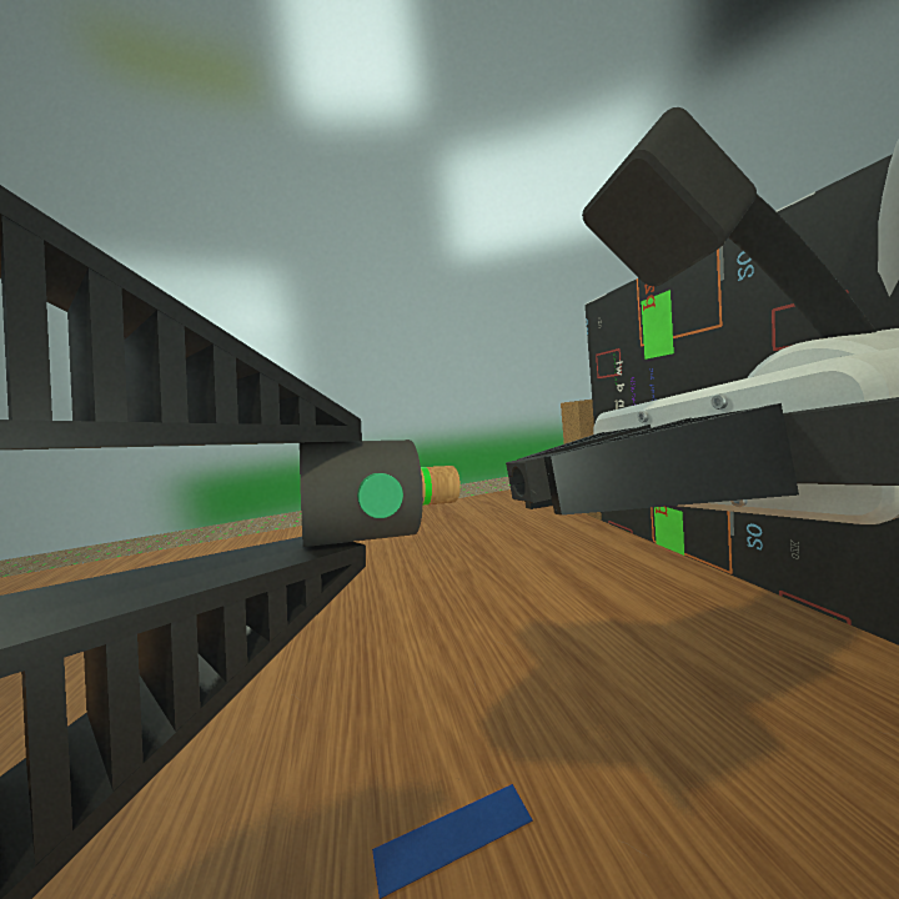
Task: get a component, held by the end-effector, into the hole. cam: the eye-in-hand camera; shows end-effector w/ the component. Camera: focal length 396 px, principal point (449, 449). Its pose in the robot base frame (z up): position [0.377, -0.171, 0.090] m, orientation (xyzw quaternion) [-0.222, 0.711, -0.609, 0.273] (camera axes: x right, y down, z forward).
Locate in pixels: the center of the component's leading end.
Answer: (453, 484)
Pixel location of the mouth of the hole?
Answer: (518, 481)
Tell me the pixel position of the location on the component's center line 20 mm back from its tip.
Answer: (366, 490)
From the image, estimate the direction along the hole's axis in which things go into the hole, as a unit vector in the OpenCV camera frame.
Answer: [0.95, -0.17, 0.25]
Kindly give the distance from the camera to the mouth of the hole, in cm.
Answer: 12.8 cm
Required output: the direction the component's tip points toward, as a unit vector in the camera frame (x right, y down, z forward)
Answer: [0.94, -0.03, 0.34]
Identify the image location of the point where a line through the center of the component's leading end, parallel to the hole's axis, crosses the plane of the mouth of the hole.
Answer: (561, 462)
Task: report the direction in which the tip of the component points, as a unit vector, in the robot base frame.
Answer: [-0.48, -0.87, -0.11]
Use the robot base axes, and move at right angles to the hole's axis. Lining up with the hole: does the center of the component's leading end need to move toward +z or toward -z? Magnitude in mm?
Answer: -z, 9.3 mm
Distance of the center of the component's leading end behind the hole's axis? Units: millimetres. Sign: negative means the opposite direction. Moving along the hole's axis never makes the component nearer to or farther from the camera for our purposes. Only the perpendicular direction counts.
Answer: -28.9
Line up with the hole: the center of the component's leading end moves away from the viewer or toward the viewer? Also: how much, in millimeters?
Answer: away, 28.9 mm
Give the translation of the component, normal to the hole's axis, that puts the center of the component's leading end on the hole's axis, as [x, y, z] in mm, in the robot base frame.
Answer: [22.7, -15.5, -9.3]
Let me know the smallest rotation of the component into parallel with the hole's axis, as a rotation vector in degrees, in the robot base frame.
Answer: [-7, 4, -5]
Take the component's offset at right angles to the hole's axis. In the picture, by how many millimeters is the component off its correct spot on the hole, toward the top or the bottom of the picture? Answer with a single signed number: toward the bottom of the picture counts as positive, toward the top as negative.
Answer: -2.8 mm
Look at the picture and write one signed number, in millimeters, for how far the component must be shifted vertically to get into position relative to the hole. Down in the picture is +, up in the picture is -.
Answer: +2.8 mm
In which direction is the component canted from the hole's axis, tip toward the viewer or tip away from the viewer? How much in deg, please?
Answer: away, 7°
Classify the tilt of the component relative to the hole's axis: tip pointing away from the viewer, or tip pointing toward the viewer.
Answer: away
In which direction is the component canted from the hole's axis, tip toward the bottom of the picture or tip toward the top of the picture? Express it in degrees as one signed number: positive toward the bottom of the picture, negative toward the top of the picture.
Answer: 7
